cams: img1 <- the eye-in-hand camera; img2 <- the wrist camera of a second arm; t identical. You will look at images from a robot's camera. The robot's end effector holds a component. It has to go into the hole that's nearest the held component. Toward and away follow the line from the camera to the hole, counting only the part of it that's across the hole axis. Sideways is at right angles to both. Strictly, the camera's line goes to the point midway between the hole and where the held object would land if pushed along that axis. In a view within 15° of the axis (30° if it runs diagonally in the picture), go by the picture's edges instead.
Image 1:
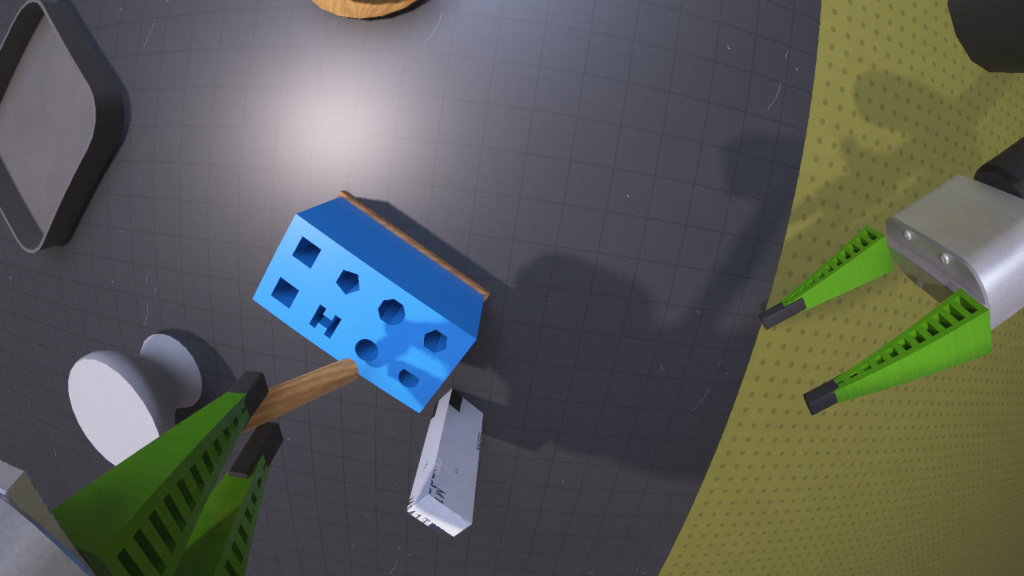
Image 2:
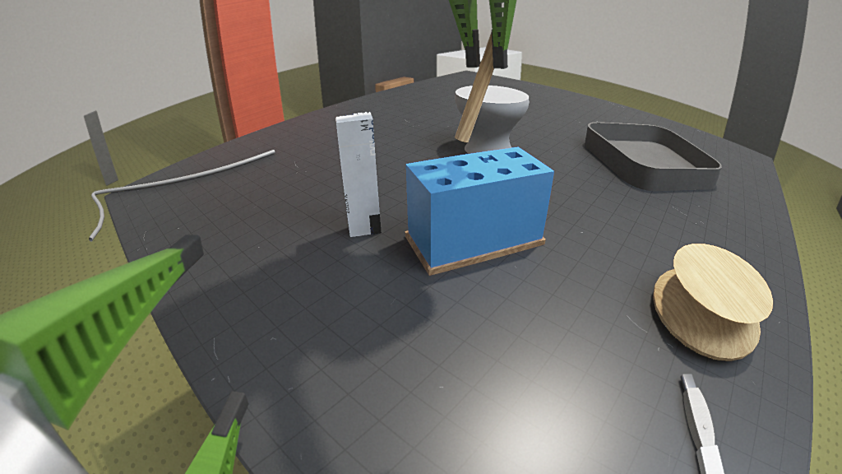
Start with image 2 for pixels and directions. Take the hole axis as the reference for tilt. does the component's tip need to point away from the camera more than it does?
yes
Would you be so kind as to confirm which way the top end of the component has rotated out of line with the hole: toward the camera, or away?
Away
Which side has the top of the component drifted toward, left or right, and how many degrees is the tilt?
Right, 17°
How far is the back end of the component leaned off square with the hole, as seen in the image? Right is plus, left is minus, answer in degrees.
17°
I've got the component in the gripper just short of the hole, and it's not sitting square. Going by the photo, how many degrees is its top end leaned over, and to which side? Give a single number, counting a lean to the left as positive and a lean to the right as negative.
-17°
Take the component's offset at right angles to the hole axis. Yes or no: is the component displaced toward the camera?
No
